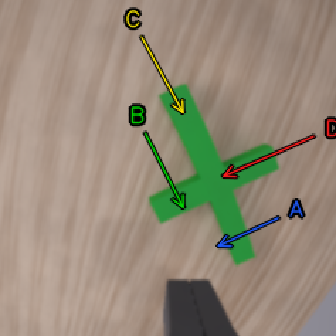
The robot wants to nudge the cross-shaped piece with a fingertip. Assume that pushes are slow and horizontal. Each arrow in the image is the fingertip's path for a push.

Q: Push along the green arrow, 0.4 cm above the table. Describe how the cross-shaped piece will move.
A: It slides, and turns counterclockwise by about 25° (seen from above).
